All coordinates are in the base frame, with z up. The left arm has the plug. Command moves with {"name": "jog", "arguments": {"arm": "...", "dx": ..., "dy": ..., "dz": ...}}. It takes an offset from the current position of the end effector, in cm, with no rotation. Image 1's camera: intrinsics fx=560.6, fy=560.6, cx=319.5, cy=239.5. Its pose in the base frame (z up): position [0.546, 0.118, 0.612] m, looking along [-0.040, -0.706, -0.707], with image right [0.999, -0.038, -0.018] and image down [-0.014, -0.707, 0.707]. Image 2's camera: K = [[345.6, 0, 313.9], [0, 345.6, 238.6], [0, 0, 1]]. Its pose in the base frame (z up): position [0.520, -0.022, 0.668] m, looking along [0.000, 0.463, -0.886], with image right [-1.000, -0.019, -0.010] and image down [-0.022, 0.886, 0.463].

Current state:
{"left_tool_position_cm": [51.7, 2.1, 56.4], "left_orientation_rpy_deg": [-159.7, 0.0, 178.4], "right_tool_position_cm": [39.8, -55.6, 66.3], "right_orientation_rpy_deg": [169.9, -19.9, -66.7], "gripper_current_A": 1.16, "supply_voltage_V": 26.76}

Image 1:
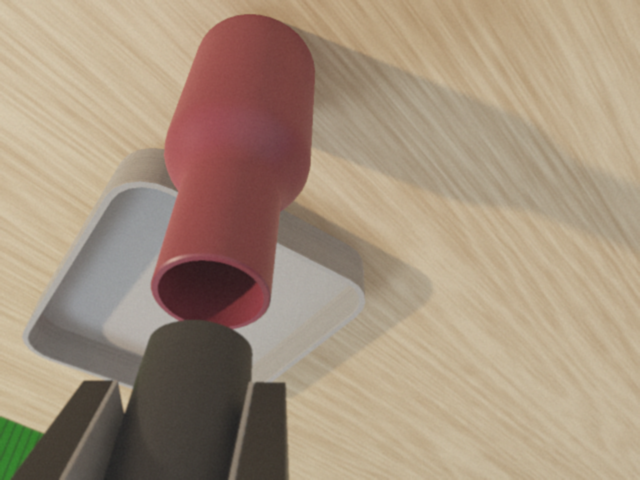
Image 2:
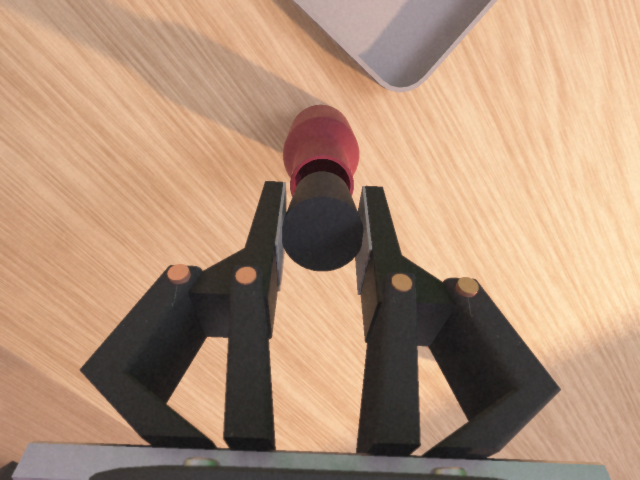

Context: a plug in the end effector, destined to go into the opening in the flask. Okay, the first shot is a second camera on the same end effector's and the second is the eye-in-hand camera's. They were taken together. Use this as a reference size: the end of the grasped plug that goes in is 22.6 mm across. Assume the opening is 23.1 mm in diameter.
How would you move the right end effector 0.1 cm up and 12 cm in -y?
{"name": "jog", "arguments": {"arm": "right", "dx": 0.0, "dy": -12.0, "dz": 0.1}}
